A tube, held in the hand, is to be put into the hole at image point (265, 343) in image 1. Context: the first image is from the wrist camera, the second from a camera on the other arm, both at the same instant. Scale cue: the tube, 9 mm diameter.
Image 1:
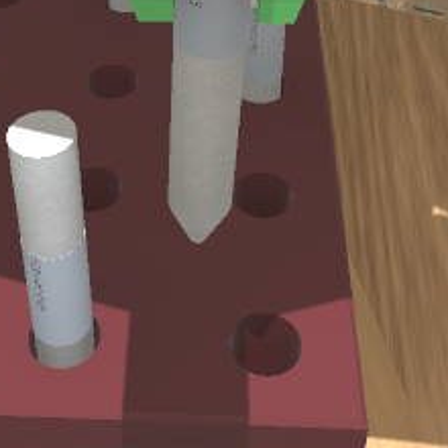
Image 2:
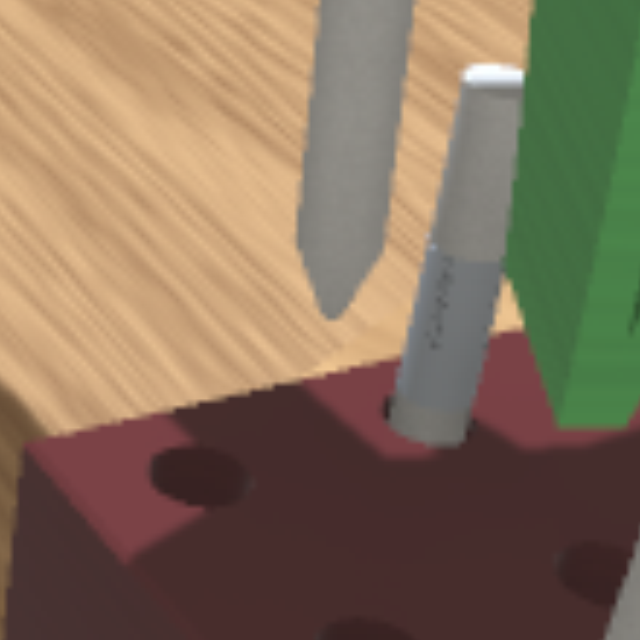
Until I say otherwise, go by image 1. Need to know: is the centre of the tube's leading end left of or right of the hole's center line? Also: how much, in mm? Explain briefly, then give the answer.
Tip at (197, 236), hole at (265, 343)
Gap along the axis ≈ 19.8 mm
Pushed straight in, it lands at (196, 323)
Its miss has a component of 69.5 px left
Scale that way ≈ 6.4 px/mm
Offset = 69.5 / 6.4 = 10.9 mm
So: 10.9 mm left
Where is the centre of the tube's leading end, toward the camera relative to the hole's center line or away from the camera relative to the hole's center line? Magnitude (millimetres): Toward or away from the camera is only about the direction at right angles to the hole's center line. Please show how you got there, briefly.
Image 1: tip at (197, 236), hole at (265, 343)
Image 2: tip at (331, 313), hole at (199, 475)
Let g be the gap along the axis, d the offset away from image 1's camera, and s the offset to the right in image 1
s ≈ -10.9 mm
In image 1 it looks 13.5 mm out along the axis: 0.59 g + 0.81 d + 0.05 s = 13.5
In image 2 it looks 18.5 mm out along the axis: 0.82 g - 0.46 d - 0.34 s = 18.5
Solving: g = 19.7 mm, d = 3.0 mm
So: 3.0 mm away
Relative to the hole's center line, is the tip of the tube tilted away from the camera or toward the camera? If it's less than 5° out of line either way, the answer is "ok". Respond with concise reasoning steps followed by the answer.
Tip at (197, 236)
30 mm back along its center line: (207, 84)
If it were straight, that would be at (198, 76)
The difference has a component of 7.8 px toward the camera
At about 4.94 px/mm, that's 7.8 / 4.94 = 1.6 mm
Its back end leans asin(1.6 / 30) = 3° that way, so its tip points away from the camera
So: ok
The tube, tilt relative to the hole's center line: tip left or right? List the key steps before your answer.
Tip at (197, 236)
30 mm back along its center line: (207, 84)
If it were straight, that would be at (198, 76)
The difference has a component of 9.2 px right
At about 7.77 px/mm, that's 9.2 / 7.77 = 1.2 mm
Its back end leans asin(1.2 / 30) = 2° that way, so its tip points left
So: Left
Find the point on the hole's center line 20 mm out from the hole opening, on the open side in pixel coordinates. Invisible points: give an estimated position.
(271, 255)
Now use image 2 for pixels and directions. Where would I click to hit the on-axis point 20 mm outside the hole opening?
(226, 314)
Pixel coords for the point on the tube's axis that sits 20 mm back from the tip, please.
(352, 134)
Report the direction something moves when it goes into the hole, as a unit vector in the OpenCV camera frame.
[-0.10, 0.85, 0.51]
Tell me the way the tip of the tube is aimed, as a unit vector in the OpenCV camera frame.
[-0.04, 0.87, 0.49]
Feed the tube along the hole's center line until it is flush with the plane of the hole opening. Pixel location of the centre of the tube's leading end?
(299, 470)
